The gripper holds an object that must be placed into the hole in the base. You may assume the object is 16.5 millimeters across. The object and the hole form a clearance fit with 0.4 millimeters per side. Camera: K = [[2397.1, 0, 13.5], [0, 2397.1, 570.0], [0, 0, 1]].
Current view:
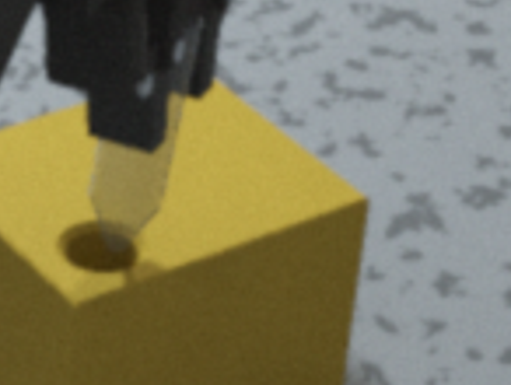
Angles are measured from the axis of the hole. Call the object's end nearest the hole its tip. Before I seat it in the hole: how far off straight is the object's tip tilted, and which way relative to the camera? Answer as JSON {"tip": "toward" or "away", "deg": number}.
{"tip": "away", "deg": 7}
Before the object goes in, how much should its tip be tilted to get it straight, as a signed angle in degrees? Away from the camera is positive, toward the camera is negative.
-7°
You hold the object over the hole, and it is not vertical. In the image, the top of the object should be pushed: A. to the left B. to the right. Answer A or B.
A
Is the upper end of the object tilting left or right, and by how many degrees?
Right, 6 degrees
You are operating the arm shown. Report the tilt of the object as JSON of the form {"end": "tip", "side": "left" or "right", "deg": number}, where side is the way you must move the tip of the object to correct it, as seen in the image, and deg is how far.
{"end": "tip", "side": "right", "deg": 6}
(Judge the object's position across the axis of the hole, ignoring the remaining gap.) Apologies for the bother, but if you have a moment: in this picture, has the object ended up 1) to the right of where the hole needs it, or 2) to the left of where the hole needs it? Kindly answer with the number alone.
1
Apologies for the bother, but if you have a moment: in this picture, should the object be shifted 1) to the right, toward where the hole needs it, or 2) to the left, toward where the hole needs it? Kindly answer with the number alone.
2
